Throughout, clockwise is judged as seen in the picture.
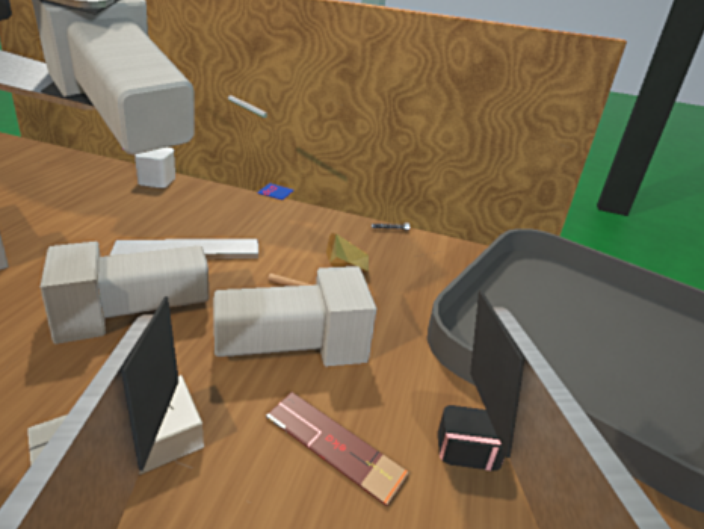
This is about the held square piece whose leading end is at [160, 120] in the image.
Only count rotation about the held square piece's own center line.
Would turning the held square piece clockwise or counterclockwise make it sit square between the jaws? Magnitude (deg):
4° clockwise
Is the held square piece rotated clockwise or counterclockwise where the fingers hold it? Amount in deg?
4° counterclockwise
